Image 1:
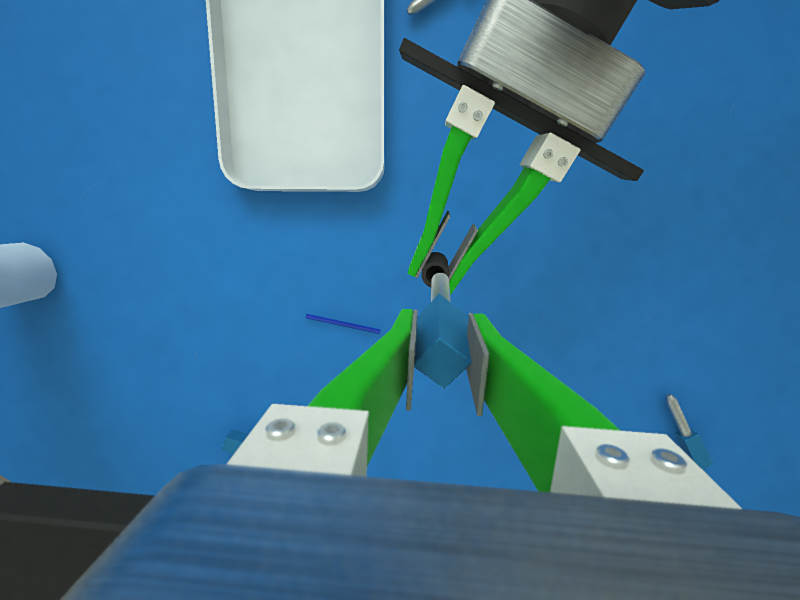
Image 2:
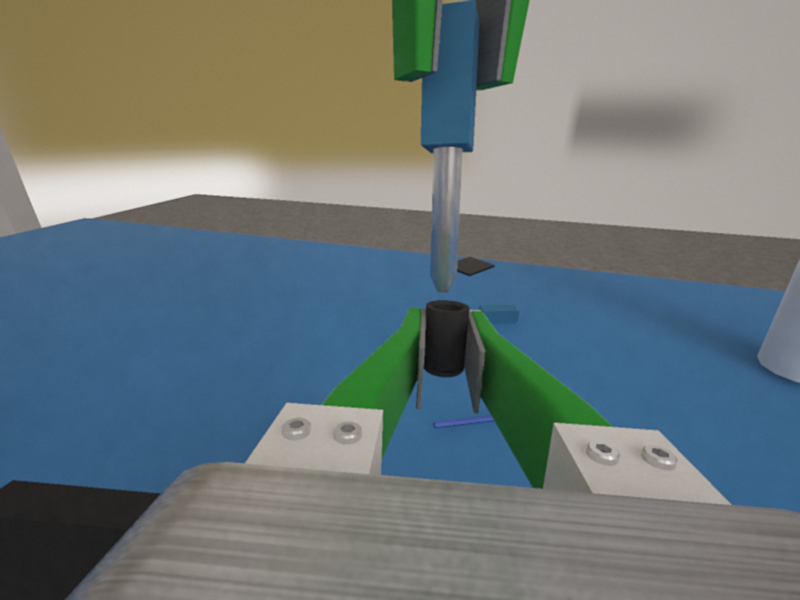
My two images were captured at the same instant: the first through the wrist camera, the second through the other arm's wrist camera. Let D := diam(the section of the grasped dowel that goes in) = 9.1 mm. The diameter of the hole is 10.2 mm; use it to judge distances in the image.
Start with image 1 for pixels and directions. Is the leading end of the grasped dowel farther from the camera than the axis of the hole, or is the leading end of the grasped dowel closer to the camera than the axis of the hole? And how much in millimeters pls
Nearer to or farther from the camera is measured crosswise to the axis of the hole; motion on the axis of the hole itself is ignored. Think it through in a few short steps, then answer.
Image 1: tip at [440, 277], hole at [435, 275]
Image 2: tip at [442, 291], hole at [447, 305]
Let g be the gap along the axis, d the offset away from image 1's camera, and s the offset to the right in image 1
s ≈ 2.7 mm
In image 1 it looks 1.0 mm out along the axis: 0.29 g + 0.96 d - 0.02 s = 1.0
In image 2 it looks 4.7 mm out along the axis: 0.96 g + 0.23 d - 0.14 s = 4.7
Solving: g = 5.4 mm, d = -0.5 mm
Final answer: closer, 0.5 mm
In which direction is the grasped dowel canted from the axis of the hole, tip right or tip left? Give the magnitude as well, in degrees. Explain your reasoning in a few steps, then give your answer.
Tip at [440, 277]
50 mm back along its center line: [441, 320]
If it were straight, that would be at [440, 313]
The difference has a component of 0.4 px right
At about 2.46 px/mm, that's 0.4 / 2.46 = 0.2 mm
Its rear end leans asin(0.2 / 50) = 0° that way
Final answer: 0 degrees
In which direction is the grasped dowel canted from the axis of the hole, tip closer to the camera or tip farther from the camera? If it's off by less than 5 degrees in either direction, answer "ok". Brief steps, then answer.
Tip at [440, 277]
50 mm back along its center line: [441, 320]
If it were straight, that would be at [440, 313]
The difference has a component of 6.7 px farther from the camera
At about 2.25 px/mm, that's 6.7 / 2.25 = 3.0 mm
Its rear end leans asin(3.0 / 50) = 3° that way, so its tip points closer to the camera
Final answer: ok
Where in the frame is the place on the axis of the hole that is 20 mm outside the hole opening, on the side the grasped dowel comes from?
[434, 286]
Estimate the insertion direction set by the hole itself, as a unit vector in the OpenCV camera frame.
[0.09, -0.35, 0.93]
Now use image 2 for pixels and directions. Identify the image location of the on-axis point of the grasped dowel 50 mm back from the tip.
[448, 134]
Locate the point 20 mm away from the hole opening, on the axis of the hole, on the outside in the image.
[451, 248]
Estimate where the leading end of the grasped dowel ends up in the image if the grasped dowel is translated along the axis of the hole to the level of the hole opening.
[441, 306]
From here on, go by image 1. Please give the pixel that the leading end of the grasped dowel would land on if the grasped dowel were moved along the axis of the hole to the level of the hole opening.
[440, 274]
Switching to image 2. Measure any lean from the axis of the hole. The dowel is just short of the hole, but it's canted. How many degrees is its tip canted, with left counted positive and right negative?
-2°
